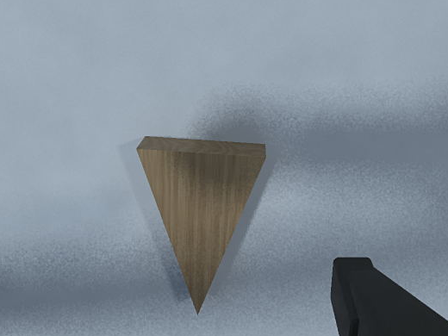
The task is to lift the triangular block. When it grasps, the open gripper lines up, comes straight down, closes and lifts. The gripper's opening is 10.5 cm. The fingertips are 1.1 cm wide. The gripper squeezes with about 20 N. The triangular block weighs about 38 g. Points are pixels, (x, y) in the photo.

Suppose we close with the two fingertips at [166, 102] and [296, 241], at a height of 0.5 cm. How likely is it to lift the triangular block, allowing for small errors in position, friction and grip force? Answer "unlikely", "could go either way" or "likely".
could go either way
